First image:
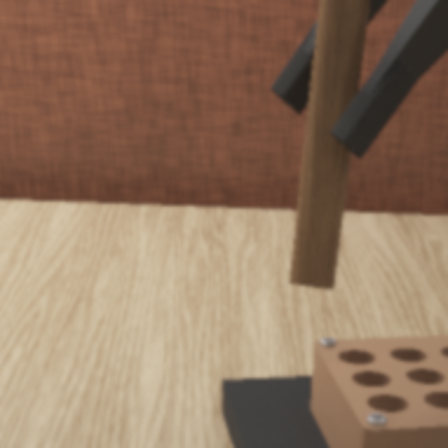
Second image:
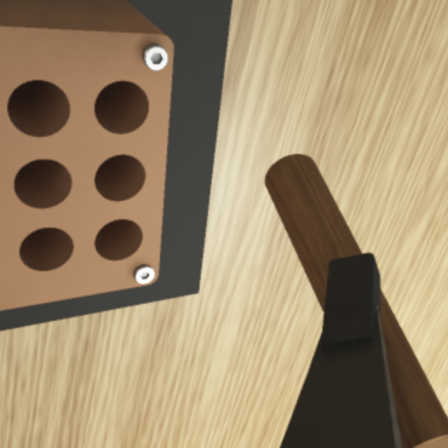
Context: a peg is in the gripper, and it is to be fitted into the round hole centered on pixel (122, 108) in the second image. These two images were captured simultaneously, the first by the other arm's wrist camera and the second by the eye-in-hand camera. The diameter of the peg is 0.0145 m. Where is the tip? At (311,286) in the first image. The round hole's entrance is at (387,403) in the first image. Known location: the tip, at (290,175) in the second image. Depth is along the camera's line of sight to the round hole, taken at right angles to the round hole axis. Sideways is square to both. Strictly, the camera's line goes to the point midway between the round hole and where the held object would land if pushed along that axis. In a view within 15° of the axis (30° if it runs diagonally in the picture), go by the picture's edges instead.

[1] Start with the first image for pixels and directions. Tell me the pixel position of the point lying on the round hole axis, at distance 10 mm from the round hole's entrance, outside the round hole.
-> (390,376)
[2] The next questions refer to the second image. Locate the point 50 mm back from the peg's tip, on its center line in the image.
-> (364,326)
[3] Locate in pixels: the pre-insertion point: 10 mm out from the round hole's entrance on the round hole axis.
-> (136,124)
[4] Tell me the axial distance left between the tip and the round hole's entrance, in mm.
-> 42 mm
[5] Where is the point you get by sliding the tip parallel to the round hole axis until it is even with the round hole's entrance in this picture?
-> (218,108)
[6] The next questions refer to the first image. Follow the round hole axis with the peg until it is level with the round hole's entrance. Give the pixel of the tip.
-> (307,406)
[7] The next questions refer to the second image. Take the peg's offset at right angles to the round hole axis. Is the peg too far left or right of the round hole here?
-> right
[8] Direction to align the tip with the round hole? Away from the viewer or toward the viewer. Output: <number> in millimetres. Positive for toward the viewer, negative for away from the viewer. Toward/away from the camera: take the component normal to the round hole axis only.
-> 21
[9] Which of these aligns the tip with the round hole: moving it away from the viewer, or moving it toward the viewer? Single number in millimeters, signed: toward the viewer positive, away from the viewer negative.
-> 21
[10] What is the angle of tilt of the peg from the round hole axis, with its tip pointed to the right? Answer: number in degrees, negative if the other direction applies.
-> 15.7
